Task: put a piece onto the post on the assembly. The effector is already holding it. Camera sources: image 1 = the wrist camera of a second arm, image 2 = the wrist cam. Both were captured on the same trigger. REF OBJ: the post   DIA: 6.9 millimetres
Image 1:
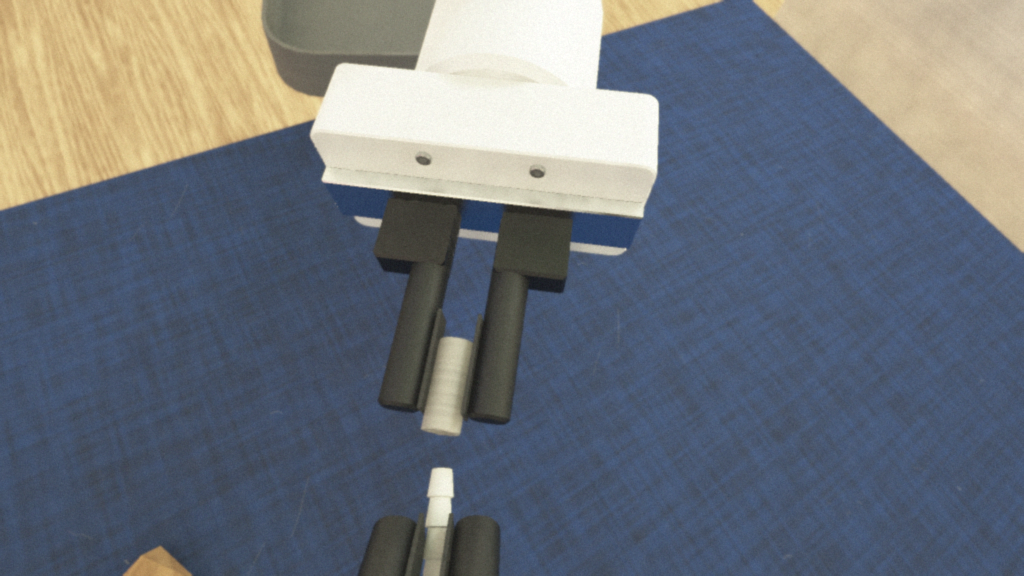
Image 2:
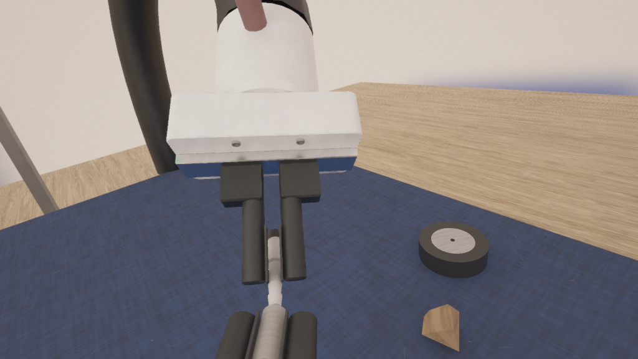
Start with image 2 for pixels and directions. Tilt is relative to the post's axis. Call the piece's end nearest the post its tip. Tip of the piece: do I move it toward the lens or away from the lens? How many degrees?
Toward the lens, 3°
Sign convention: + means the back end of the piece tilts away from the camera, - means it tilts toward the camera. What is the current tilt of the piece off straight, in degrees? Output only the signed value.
-3
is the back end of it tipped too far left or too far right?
left
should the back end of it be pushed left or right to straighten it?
right
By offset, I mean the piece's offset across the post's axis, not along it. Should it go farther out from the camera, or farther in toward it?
Farther out from the camera, 6 mm.
